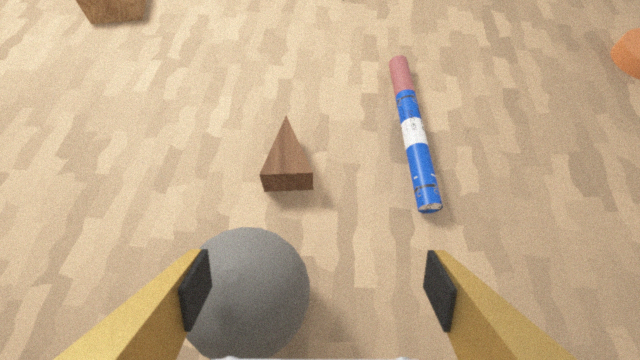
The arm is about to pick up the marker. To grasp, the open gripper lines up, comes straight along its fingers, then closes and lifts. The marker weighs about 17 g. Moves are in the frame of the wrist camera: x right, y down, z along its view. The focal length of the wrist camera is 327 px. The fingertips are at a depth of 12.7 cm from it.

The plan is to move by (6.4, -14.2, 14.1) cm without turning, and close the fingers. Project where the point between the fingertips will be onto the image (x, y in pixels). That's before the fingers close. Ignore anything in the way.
(397, 48)

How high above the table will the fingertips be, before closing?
2.6 cm

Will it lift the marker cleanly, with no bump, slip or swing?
No

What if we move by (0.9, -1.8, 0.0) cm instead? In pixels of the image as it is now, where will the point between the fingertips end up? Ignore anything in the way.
(341, 221)

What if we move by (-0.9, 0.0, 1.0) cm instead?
(295, 261)

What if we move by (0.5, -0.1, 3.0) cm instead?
(329, 248)

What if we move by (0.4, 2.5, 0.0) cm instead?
(328, 331)

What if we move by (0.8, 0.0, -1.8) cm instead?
(341, 282)

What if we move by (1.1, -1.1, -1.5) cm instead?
(349, 247)
